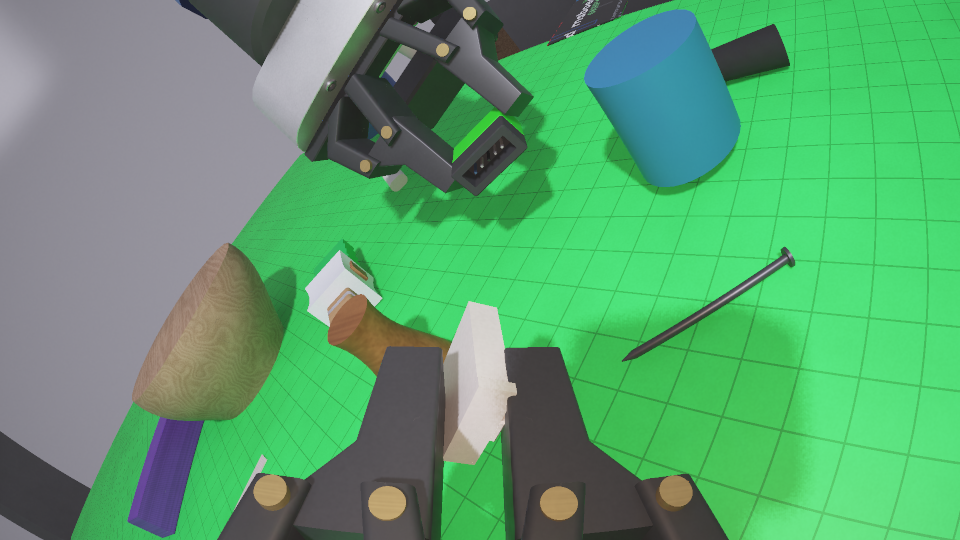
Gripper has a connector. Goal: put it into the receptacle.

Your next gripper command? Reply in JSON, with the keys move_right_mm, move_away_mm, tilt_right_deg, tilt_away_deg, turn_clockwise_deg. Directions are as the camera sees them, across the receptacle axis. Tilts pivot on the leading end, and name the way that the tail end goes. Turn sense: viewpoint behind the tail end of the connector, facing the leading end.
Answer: {"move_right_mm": 6.4, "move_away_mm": -7.5, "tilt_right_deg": -4, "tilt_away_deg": 4, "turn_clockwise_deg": 23}

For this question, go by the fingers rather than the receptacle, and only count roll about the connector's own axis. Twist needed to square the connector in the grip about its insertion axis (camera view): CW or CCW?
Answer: CCW
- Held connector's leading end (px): (467, 339)
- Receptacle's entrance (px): (488, 162)
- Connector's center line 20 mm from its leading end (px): (475, 418)
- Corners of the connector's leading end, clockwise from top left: (468, 300), (496, 306), (466, 373), (440, 368)
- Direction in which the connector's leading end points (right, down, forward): [-0.09, -0.52, 0.85]
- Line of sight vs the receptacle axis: 23°
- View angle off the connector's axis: 41°
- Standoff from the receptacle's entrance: 68.0 mm
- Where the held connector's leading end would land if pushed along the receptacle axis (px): (469, 184)
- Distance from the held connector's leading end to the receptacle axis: 9.9 mm
